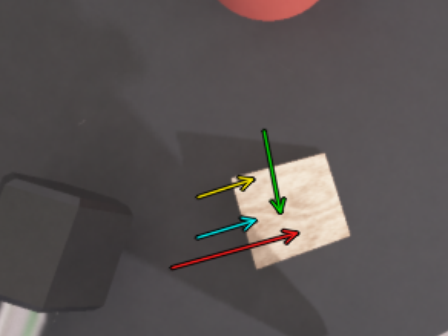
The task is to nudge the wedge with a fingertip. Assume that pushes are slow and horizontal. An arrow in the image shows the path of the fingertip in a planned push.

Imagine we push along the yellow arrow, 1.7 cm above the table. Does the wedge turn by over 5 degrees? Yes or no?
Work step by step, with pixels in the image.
The push goes from (197, 197) to (252, 179).
In the image, it goes mostly right.
The center of mass is at (280, 211).
The push's line passes above the center of mass.
Pushing right, above the center of mass, turns it clockwise.
Answer: Yes
